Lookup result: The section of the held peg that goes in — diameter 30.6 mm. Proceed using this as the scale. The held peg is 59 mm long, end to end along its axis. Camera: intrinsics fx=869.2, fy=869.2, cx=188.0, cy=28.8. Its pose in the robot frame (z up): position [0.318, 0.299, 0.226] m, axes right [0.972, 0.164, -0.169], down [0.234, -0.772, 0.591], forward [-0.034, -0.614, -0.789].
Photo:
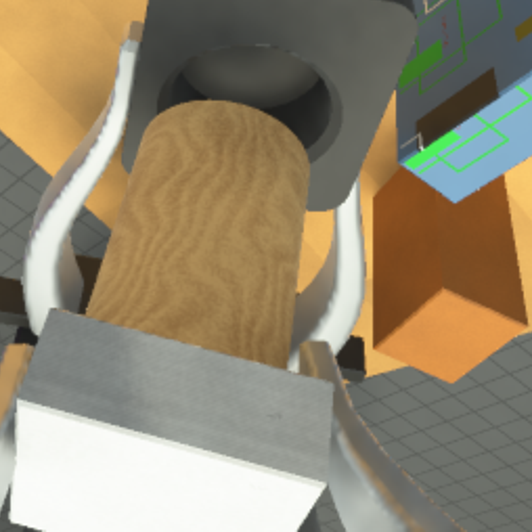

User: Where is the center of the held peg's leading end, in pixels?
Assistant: [223, 162]

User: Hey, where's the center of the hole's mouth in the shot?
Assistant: [248, 115]

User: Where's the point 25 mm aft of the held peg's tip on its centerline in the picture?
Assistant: [198, 280]

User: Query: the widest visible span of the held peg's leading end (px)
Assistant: 171

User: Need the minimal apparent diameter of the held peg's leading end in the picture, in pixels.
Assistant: 114

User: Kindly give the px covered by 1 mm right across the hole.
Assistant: 5.2

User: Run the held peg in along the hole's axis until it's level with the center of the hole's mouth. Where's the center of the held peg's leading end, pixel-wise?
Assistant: [227, 110]

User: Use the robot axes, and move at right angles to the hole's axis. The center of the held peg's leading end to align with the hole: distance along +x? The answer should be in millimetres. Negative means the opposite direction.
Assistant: 4.3

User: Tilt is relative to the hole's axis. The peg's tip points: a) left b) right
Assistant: b

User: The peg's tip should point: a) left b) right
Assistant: a

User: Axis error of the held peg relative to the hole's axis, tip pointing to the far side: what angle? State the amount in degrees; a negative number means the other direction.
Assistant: -1

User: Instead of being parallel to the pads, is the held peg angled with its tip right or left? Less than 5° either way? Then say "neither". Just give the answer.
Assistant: right

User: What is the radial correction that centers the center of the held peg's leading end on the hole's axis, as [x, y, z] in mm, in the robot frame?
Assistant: [4.3, -0.4, -0.4]

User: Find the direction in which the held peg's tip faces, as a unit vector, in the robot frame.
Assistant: [0.01, 0.05, -1.00]

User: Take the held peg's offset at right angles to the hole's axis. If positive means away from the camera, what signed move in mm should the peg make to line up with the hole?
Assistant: +1.1 mm

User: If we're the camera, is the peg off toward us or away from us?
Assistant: toward us

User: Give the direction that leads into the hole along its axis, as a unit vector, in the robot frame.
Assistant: [-0.09, 0.01, -1.00]
